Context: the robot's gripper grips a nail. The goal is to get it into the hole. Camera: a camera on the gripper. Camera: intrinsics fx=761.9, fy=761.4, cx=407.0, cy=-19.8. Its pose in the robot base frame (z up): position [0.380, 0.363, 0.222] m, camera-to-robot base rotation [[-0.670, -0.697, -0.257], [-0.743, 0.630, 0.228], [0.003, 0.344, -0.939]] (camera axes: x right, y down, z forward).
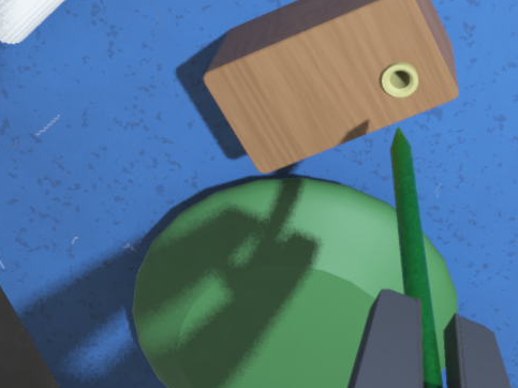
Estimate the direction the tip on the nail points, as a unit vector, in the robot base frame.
[0.18, -0.05, -0.98]
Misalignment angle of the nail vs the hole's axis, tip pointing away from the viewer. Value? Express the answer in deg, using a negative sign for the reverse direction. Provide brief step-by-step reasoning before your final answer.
Tip at [398, 128]
50 mm back along its center line: [416, 289]
If it were straight, that would be at [396, 259]
The difference has a component of 32.1 px away from the viewer
At about 4.0 px/mm, that's 32.1 / 4.0 = 8.0 mm
Its rear end leans asin(8.0 / 50) = 9° that way, so its tip points toward the viewer
So: -9
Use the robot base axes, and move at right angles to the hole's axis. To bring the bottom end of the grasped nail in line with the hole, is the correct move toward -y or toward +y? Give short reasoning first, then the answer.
Move to the right ≈ 0.3 mm, along [-0.68, -0.73, 0.00]
Move away from the viewer ≈ -5.4 mm, along [-0.73, 0.68, 0.00]
y: 0.3 × -0.73 + -5.4 × 0.68 = -3.9 mm
So: -y
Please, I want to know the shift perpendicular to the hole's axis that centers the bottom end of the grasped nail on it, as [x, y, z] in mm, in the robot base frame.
[3.8, -3.9, 0.0]
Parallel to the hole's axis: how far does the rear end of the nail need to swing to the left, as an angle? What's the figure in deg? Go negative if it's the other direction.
5
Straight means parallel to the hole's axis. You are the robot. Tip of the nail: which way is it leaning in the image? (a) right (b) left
b
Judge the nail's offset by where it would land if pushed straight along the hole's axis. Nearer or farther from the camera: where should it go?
nearer
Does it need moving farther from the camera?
No.
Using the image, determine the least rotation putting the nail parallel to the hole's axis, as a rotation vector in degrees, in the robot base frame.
[3, 10, 0]
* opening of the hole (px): [400, 81]
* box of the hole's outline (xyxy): [389, 71, 410, 90]
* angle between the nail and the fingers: 11°
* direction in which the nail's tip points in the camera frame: [-0.09, -0.49, 0.87]
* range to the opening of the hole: 21.3 cm
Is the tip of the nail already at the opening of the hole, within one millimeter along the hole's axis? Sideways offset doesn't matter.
no
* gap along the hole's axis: 15.8 mm
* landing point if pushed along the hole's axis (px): [398, 98]
